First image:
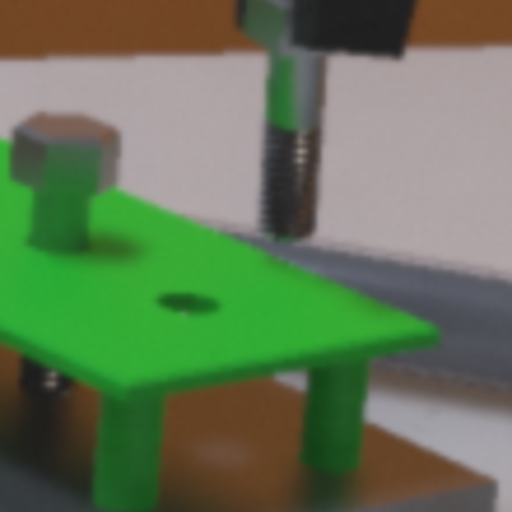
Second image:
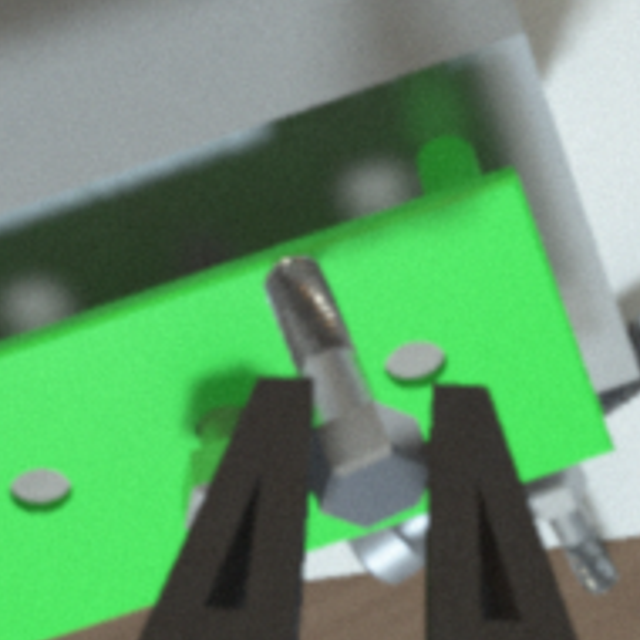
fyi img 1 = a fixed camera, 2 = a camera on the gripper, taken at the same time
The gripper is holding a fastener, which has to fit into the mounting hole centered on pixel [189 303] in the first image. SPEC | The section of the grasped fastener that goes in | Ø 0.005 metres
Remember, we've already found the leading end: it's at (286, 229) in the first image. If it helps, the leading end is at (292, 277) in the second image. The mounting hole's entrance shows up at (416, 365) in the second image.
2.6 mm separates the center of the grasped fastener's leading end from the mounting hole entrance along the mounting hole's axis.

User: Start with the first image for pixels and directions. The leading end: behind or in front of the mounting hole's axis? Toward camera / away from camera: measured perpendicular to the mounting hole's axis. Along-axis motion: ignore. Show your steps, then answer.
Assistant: The first image: leading end at (286, 229), mounting hole at (189, 303)
The second image: leading end at (292, 277), mounting hole at (416, 365)
Let g be the gap along the axis, d the offset away from the first image's camera, and s the offset to the right in the first image
s ≈ 7.3 mm
In the first image it looks 6.8 mm out along the axis: 0.95 g + 0.3 d = 6.8
In the second image it looks -7.8 mm across the axis (right is positive): -0.82 d + 0.57 s = -7.8
Solving: g = 2.6 mm, d = 14.6 mm
So: behind
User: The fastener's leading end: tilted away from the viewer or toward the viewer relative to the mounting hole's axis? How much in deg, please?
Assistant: 12 deg away
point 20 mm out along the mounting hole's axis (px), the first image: (210, 58)
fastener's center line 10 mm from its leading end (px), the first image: (293, 119)
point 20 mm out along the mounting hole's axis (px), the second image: (456, 539)
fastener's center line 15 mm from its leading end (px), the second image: (349, 417)
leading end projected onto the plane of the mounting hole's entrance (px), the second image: (288, 257)
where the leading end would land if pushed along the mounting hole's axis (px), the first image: (283, 259)
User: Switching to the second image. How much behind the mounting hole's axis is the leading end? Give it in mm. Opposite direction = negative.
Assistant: -14.0
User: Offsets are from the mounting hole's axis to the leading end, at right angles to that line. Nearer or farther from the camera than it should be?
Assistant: nearer
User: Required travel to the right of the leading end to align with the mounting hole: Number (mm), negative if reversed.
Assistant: 8.3
